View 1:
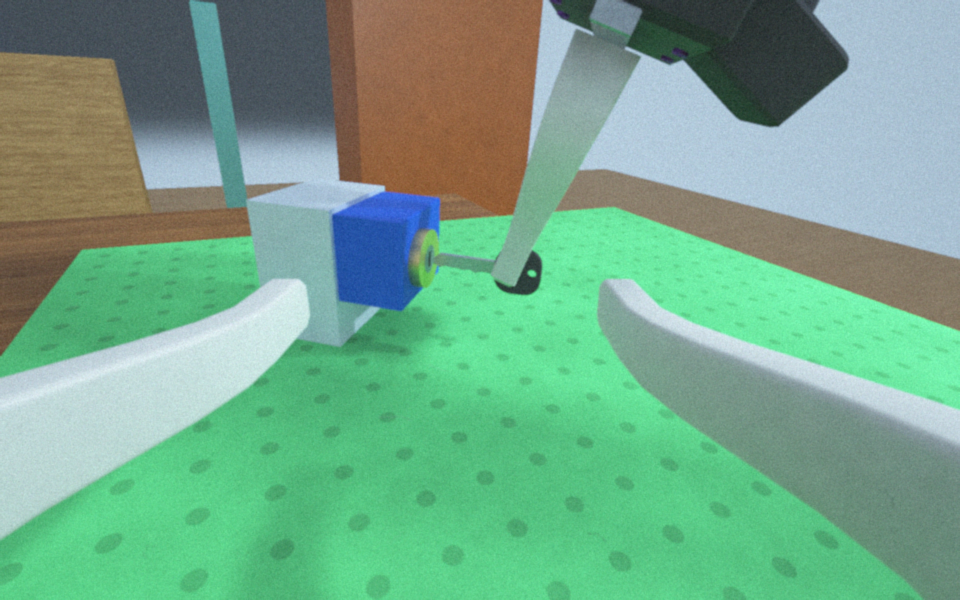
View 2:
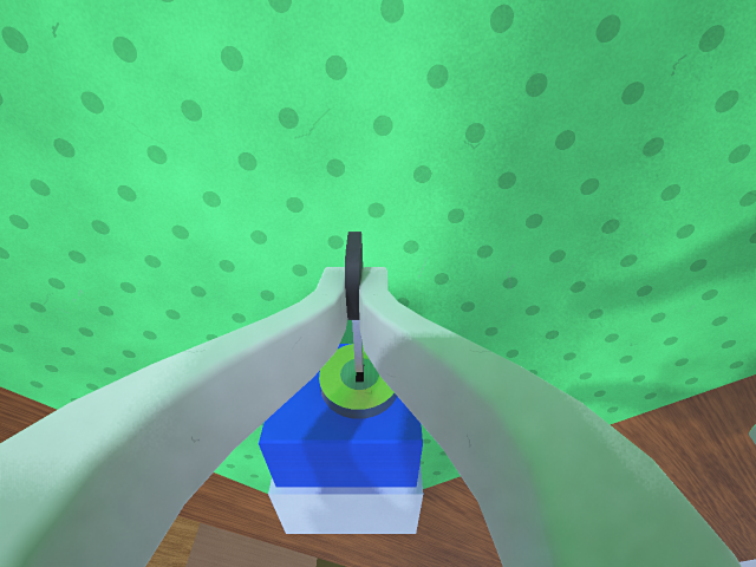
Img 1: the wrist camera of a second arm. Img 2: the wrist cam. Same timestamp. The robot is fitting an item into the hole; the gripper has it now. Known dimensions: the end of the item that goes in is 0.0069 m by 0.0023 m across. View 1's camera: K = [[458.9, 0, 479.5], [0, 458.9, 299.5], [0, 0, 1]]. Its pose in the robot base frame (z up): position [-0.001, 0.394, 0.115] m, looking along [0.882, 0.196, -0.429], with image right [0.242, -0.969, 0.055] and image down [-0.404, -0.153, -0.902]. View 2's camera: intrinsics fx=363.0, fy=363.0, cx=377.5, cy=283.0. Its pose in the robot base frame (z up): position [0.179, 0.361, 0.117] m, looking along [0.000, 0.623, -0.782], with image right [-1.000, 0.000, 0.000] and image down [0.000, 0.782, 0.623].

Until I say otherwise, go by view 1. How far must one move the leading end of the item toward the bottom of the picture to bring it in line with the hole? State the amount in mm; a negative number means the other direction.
0.0

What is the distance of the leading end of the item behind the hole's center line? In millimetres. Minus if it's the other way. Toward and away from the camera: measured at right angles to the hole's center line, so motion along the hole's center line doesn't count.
0.0

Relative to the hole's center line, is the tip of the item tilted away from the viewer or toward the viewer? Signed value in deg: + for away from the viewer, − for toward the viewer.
0.0
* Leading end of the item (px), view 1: (434, 259)
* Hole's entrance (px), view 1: (429, 258)
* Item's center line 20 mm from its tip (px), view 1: (476, 265)
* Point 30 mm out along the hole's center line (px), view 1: (493, 268)
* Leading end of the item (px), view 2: (359, 369)
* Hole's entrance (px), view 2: (359, 373)
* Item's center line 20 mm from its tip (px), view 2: (357, 326)
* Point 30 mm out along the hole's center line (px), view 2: (356, 306)
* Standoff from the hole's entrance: 2.2 mm
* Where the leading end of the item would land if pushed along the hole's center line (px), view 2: (359, 373)
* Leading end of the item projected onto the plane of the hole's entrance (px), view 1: (429, 258)

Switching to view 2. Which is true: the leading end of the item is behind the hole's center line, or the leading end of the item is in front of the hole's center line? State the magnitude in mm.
0.0 mm

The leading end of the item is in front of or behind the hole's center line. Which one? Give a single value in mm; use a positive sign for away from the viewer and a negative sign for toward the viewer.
0.0

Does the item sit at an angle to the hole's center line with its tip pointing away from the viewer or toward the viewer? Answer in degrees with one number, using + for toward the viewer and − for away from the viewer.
0.0

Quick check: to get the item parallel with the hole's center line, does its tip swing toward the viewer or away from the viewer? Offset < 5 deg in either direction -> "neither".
neither
